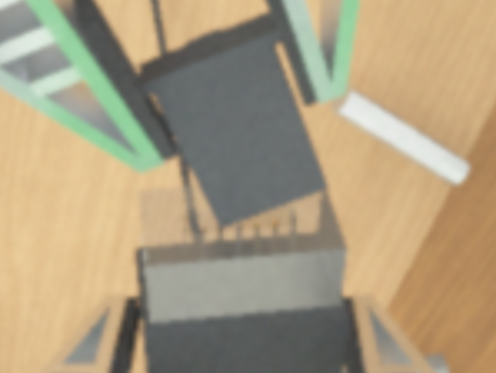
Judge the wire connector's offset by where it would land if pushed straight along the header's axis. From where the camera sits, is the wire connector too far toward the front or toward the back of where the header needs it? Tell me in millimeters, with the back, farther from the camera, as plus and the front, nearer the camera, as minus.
-2.2 mm

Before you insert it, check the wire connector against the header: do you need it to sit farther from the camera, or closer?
Farther

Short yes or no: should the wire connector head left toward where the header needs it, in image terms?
Yes

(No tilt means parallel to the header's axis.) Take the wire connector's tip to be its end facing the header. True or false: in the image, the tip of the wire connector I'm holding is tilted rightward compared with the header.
True
